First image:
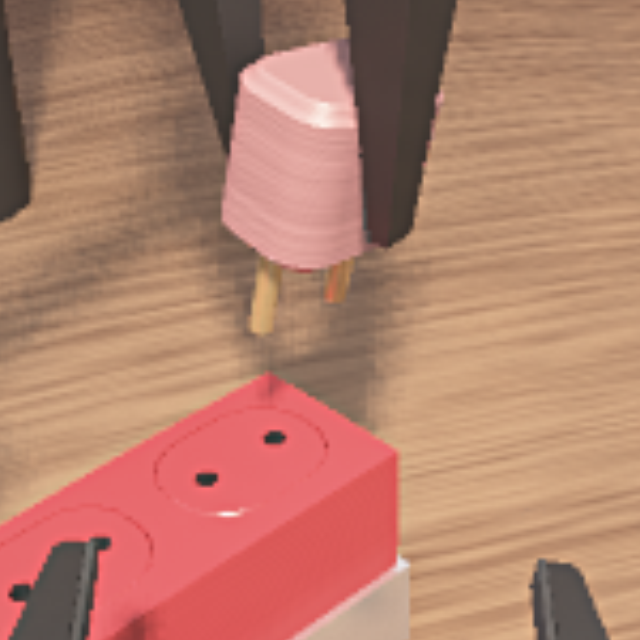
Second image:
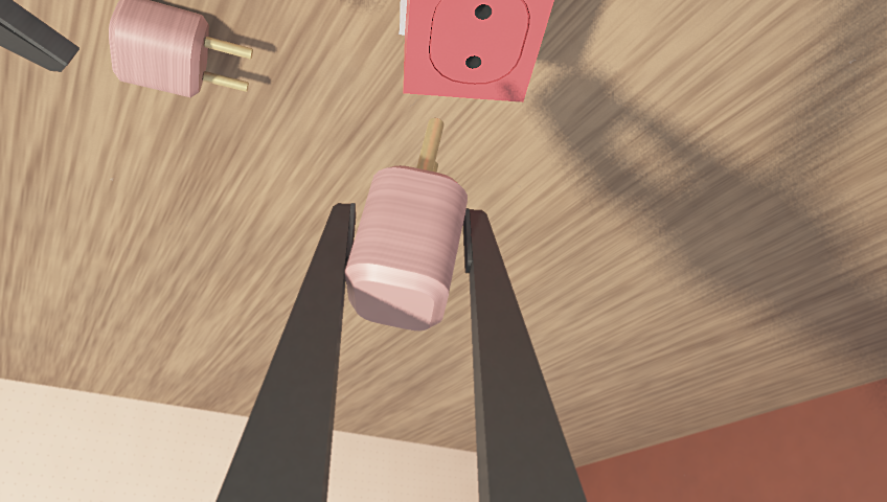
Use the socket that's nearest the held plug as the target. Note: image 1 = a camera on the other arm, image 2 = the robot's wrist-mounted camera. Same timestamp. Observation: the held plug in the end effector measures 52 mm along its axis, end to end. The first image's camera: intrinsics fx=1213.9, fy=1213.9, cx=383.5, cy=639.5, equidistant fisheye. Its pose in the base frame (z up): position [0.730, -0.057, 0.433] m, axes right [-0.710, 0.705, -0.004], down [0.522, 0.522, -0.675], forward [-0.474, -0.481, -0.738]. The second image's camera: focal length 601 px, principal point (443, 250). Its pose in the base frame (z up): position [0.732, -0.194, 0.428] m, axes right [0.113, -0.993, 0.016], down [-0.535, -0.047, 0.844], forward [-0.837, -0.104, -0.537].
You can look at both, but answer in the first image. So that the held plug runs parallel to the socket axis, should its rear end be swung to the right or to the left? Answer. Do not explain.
left
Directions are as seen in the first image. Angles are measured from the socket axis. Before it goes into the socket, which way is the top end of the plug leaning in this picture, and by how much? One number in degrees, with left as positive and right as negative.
-11°
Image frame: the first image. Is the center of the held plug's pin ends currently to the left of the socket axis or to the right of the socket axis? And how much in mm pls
right, 14 mm
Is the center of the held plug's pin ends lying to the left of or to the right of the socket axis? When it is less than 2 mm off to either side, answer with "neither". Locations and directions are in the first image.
right
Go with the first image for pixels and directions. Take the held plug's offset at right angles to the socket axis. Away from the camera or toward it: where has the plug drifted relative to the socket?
Toward it
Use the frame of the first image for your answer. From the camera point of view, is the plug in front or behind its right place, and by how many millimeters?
In front, 7 mm
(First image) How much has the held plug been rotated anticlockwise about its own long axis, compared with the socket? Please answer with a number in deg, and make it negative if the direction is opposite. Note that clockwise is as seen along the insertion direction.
1
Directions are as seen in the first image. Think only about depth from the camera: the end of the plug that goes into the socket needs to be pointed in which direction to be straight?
Toward the camera
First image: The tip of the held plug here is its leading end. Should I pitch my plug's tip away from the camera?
No.
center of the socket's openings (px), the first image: (241, 458)
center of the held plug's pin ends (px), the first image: (298, 313)
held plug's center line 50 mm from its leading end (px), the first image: (344, 78)
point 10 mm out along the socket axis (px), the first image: (237, 421)
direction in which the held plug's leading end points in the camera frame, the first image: [-0.20, 0.61, 0.77]
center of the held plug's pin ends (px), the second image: (434, 143)
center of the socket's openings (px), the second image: (478, 38)
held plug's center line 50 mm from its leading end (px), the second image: (395, 300)
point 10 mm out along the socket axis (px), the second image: (479, 59)
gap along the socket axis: 39 mm
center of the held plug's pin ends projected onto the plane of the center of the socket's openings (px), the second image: (433, 52)
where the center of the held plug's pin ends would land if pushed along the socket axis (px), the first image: (307, 472)
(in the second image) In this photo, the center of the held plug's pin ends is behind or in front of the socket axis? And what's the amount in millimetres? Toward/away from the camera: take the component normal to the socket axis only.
behind, 4 mm
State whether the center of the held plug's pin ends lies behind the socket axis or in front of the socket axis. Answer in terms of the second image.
behind
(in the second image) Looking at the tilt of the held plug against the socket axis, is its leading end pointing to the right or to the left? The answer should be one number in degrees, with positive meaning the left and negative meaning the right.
-12
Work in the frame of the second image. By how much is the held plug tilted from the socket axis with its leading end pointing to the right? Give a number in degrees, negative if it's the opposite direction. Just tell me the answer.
12
